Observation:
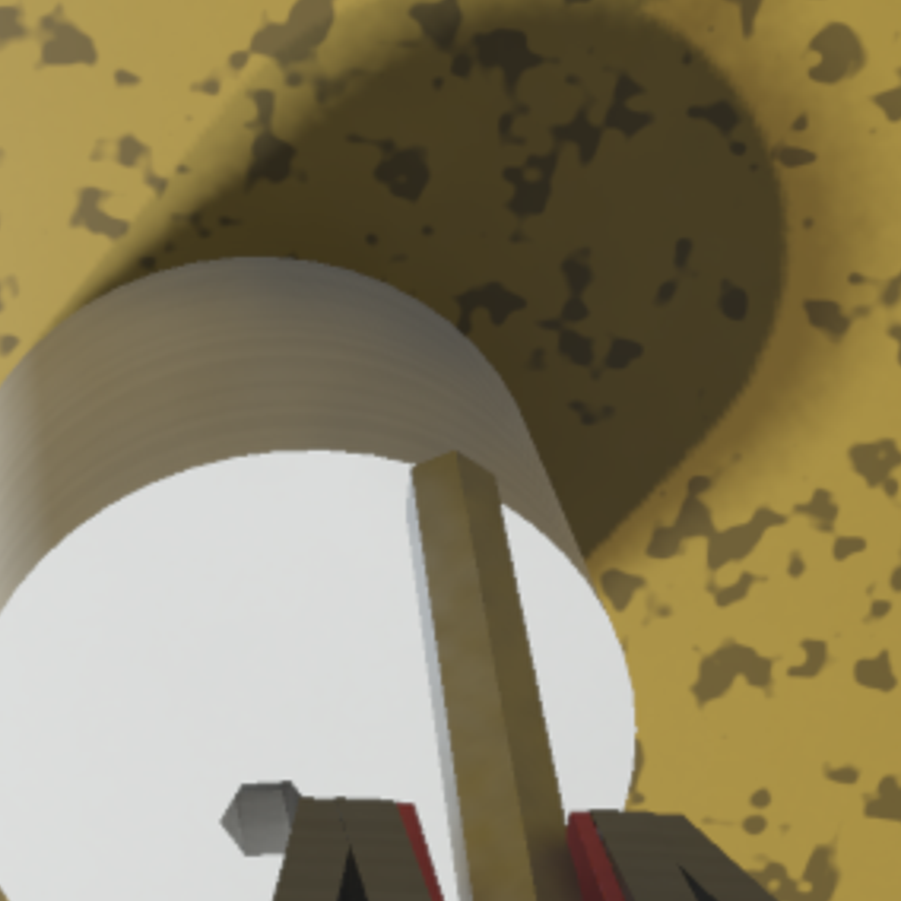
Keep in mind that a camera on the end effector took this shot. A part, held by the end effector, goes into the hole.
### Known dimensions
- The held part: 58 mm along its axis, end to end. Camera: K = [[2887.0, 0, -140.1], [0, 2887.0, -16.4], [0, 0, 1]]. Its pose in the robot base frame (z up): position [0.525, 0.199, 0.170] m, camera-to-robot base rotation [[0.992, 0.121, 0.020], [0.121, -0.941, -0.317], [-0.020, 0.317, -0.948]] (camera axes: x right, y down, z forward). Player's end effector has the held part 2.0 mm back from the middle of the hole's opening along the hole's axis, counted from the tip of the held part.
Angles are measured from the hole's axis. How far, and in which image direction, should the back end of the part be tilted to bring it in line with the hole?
5° to the right

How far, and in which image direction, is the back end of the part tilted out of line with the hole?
5° to the left

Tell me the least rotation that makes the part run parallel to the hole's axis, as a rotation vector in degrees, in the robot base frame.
[1, 6, 0]

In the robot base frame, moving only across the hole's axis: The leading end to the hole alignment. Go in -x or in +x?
-x

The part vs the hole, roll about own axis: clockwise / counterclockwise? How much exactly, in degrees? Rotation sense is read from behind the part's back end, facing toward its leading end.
22° counterclockwise

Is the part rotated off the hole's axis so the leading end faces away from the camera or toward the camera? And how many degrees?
3° away

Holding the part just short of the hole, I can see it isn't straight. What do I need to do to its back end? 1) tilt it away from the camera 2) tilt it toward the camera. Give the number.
1

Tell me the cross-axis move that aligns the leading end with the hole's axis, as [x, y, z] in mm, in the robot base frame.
[-5.9, -23.2, 0.0]

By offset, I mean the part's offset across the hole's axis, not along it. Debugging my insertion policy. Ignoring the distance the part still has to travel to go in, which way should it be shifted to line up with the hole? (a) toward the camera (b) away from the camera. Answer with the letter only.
b

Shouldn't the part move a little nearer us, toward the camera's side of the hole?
No

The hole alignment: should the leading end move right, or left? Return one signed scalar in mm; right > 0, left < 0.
-14.5

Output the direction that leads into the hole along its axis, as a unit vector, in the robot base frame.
[0.00, 0.00, -1.00]

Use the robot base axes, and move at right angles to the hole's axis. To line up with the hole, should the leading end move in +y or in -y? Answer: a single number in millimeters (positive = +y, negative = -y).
-23.2

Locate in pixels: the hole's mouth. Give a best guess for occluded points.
(268, 818)

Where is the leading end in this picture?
(449, 490)

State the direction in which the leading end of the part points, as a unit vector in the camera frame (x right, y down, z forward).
[0.12, -0.29, 0.95]

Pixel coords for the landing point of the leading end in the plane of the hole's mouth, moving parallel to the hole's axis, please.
(443, 473)
